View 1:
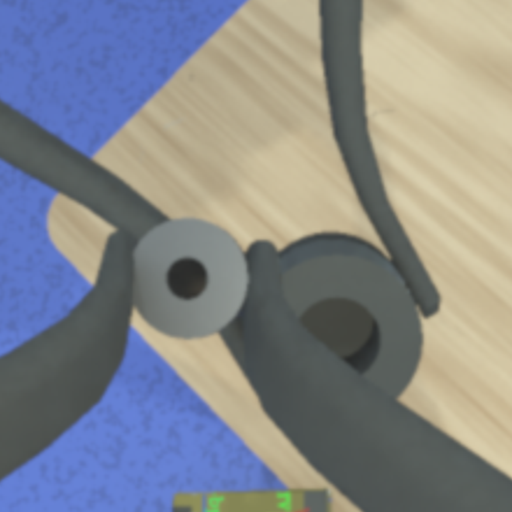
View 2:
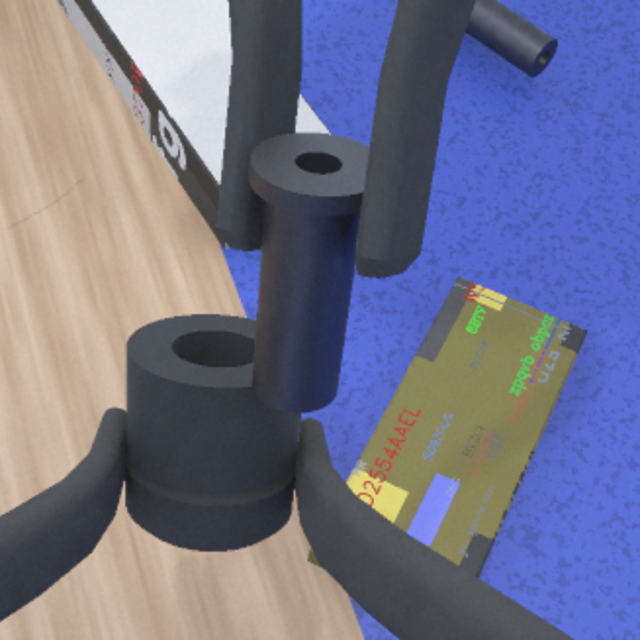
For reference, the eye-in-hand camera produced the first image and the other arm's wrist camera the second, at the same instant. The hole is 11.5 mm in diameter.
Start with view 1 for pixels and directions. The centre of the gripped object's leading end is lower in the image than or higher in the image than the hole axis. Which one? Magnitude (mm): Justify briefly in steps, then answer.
Tip at x=223, y=282, hole at x=336, y=340
Gap along the axis ≈ 2.2 mm
Pushed straight in, it lands at x=223, y=279
Its miss has a component of 59.7 px up in the image
Scale that way ≈ 7.51 px/mm
Offset = 59.7 / 7.51 = 7.9 mm
Answer: Higher, 7.9 mm
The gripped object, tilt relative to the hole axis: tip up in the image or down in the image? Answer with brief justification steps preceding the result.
Tip at x=223, y=282
20 mm back along its center line: x=197, y=279
If it were straight, that would be at x=215, y=313
The difference has a component of 33.1 px up in the image
At about 8.68 px/mm, that's 33.1 / 8.68 = 3.8 mm
Its rear end leans asin(3.8 / 20) = 11° that way, so its tip points down in the image
Answer: Down
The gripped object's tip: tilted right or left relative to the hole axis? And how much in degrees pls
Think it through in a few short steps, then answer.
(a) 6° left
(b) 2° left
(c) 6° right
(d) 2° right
Tip at x=223, y=282
20 mm back along its center line: x=197, y=279
If it were straight, that would be at x=215, y=313
The difference has a component of 17.8 px left
At about 8.83 px/mm, that's 17.8 / 8.83 = 2.0 mm
Its rear end leans asin(2.0 / 20) = 6° that way, so its tip points right
Answer: c
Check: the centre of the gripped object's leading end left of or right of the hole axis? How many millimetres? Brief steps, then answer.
Tip at x=223, y=282, hole at x=336, y=340
Gap along the axis ≈ 2.2 mm
Pushed straight in, it lands at x=223, y=279
Its miss has a component of 113.3 px left
Scale that way ≈ 7.66 px/mm
Offset = 113.3 / 7.66 = 14.8 mm
Answer: Left, 14.8 mm
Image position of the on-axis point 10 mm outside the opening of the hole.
x=340, y=358
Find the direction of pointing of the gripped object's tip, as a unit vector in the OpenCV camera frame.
[0.14, 0.02, 0.99]
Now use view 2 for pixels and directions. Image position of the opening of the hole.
x=217, y=348
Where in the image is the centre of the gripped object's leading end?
x=294, y=385
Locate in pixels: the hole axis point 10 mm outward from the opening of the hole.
x=221, y=271
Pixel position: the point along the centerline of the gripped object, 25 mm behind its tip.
x=316, y=181
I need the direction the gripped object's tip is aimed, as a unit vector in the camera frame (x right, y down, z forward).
[-0.06, 0.74, 0.67]
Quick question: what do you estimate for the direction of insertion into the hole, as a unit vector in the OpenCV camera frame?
[-0.07, 0.87, 0.50]
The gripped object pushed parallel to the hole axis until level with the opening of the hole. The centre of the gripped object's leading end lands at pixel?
x=293, y=403
